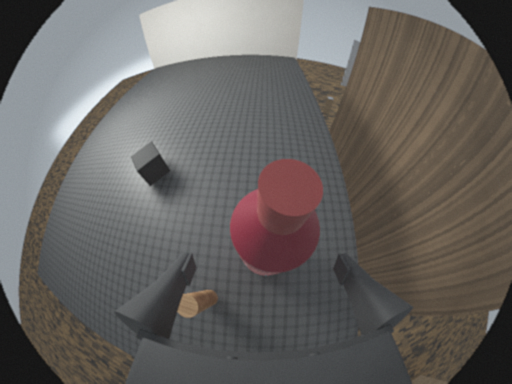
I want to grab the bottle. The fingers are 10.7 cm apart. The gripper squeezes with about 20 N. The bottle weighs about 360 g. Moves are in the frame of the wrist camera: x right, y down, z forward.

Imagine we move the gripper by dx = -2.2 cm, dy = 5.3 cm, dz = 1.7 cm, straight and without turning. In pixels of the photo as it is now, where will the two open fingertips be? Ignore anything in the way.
[186, 299] and [298, 305]

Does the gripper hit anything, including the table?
Yes.

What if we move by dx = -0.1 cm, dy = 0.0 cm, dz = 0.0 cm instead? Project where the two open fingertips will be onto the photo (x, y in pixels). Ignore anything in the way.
[193, 260] and [334, 261]

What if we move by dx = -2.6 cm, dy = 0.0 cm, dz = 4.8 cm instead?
[187, 241] and [291, 245]

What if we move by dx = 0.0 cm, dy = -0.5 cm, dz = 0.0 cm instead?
[194, 254] and [336, 254]

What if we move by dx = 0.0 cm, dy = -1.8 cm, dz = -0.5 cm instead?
[190, 240] and [340, 241]

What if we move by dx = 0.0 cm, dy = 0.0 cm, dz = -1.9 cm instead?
[185, 271] and [346, 271]

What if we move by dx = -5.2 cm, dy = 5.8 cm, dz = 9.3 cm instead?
[186, 269] and [263, 275]

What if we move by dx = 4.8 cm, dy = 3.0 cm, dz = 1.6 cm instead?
[258, 287] and [365, 275]

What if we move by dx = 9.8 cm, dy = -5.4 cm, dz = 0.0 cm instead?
[329, 188] and [416, 191]
